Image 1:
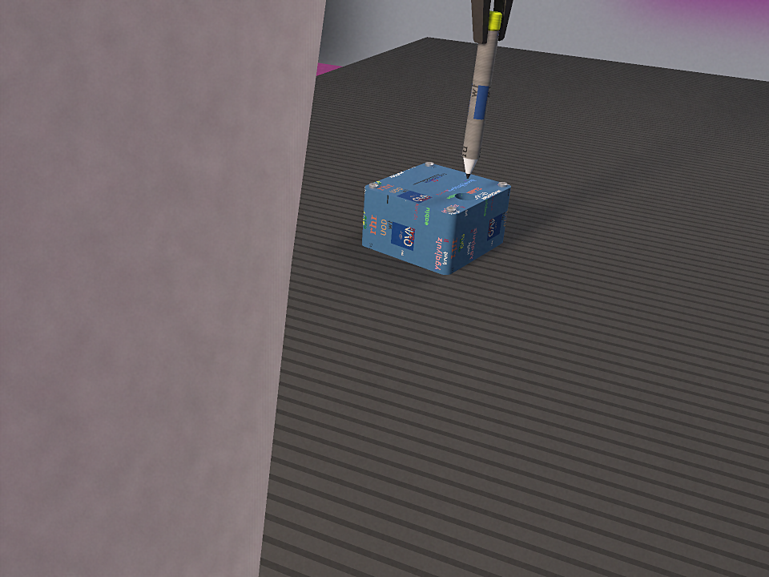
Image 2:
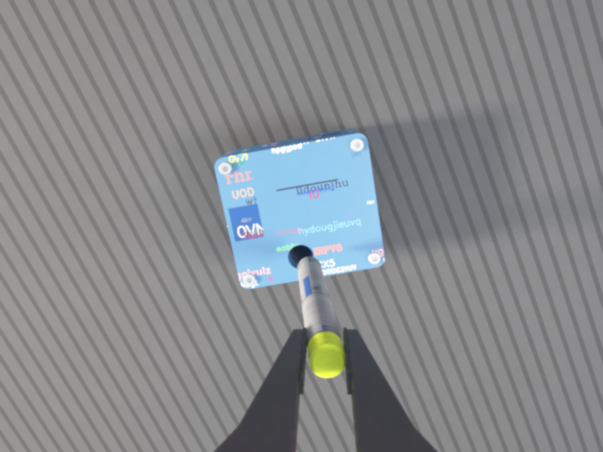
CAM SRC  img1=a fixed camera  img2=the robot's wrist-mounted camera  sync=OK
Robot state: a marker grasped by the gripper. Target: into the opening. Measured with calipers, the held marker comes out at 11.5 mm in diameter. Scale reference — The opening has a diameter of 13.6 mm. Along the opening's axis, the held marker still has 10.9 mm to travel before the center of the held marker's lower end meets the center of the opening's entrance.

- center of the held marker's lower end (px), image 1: (467, 178)
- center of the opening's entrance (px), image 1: (465, 196)
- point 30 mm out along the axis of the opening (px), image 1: (470, 151)
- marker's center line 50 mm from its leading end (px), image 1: (479, 100)
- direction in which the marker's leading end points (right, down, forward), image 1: [-0.10, 0.90, 0.42]
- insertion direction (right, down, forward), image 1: [-0.06, 0.89, 0.45]
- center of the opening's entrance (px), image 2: (300, 257)
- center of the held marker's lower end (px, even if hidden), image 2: (307, 258)
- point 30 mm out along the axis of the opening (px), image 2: (300, 276)
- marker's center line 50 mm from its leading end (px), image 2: (315, 296)
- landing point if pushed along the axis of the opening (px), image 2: (307, 252)
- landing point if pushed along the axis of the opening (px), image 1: (465, 194)
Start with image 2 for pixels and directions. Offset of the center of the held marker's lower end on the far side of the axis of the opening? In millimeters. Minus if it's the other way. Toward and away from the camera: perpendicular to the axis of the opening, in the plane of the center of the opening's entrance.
-2.5
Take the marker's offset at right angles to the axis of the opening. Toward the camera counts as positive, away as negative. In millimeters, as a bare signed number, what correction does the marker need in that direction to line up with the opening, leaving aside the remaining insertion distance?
-2.5
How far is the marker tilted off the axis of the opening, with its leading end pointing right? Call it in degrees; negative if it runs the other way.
-3
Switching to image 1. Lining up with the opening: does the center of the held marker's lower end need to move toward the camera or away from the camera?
toward
